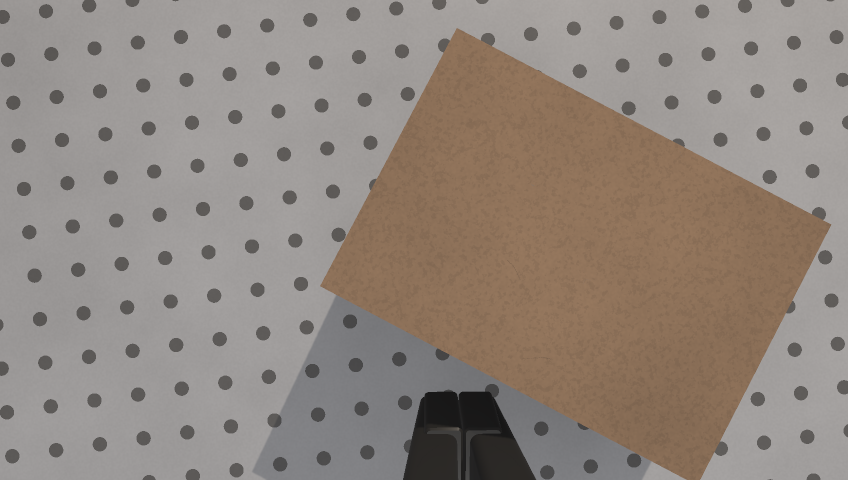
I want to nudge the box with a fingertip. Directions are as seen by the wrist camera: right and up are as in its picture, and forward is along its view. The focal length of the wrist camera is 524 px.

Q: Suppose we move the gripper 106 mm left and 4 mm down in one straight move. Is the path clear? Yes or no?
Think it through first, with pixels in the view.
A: Path of the gripper's tip: [457, 423] to [91, 436]
Height above the table: 8 mm to 8 mm
Nothing is in the way.
Answer: Yes
